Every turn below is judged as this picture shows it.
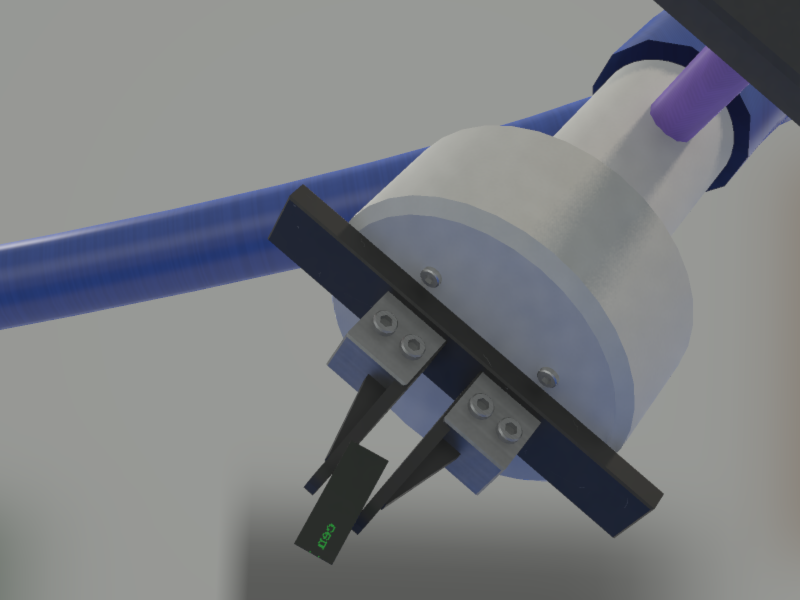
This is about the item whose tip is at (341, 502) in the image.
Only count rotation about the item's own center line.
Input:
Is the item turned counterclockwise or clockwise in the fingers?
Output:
Counterclockwise

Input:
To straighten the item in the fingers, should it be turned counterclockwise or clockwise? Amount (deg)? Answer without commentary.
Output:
12 deg clockwise
